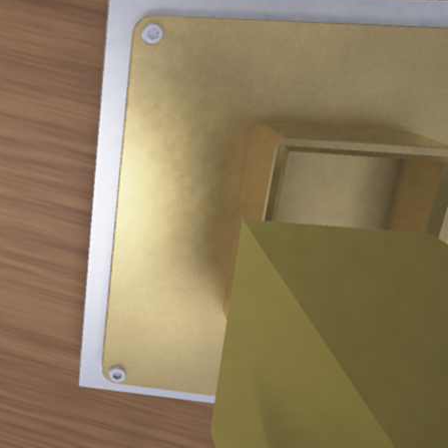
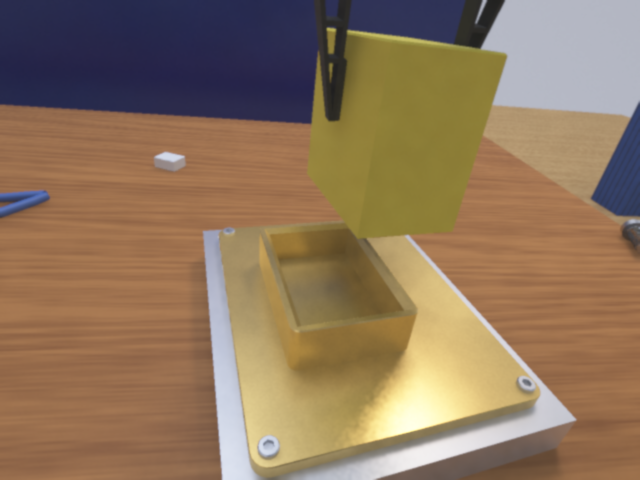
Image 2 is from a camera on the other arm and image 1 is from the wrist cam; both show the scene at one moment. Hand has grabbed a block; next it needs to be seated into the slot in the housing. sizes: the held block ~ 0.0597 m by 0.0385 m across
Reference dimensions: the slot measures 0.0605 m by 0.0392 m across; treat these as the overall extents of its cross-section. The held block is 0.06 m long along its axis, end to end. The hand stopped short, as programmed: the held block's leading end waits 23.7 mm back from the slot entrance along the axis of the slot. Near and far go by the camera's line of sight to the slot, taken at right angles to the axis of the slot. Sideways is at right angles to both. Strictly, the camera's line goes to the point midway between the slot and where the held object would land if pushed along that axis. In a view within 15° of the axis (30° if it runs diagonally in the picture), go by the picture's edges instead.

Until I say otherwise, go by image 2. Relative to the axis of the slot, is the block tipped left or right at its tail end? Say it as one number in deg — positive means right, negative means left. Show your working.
Leading end at [371, 200]
50 mm back along its center line: [395, 70]
If it were straight, that would be at [393, 70]
The difference has a component of 2.0 px right
At about 2.88 px/mm, that's 2.0 / 2.88 = 0.7 mm
Its tail end leans asin(0.7 / 50) = 1° that way, so its leading end points left
Final answer: 1

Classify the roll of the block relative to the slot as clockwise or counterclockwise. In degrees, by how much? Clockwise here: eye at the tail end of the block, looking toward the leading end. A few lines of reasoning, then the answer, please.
Across its leading end, its midline runs from [329, 202] to [410, 199]
Matched to the slot, that would run from [329, 201] to [410, 199]
So it's rolled about 1° counterclockwise
Final answer: 1° counterclockwise

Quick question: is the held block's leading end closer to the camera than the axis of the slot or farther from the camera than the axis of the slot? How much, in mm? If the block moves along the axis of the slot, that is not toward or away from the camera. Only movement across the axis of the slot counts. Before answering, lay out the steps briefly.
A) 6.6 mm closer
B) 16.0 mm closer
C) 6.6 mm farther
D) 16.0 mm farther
Image 2: leading end at [371, 200], slot at [329, 264]
Image 1: leading end at [308, 339], slot at [345, 261]
Let g be the gap along the axis, d the offset away from image 2's camera, and s the offset to the right in image 2
s ≈ 13.3 mm
In image 2 it looks 28.2 mm out along the axis: 0.82 g + 0.57 d - 0.03 s = 28.2
In image 1 it looks 18.8 mm across the axis (down is positive): 0.97 d + 0.25 s = 18.8
Solving: g = 23.8 mm, d = 16.0 mm
Final answer: D

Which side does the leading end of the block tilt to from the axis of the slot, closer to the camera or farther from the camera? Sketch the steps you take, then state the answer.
If it were straight, the block would be seen about 65° from end-on
It's seen about 67° from end-on
Its tail end leans 67 - 65 = 2° farther from the camera, so its leading end points closer to the camera
Final answer: closer
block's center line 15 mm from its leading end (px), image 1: [340, 389]
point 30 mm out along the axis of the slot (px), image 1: [422, 333]
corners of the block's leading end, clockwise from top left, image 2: [308, 175], [380, 174], [449, 232], [357, 238]
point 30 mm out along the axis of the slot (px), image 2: [337, 198]
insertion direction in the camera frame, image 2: [-0.09, 0.85, 0.52]
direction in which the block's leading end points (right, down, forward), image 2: [-0.11, 0.86, 0.49]
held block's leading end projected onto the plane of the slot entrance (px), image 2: [363, 248]
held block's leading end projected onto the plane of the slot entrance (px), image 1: [270, 283]
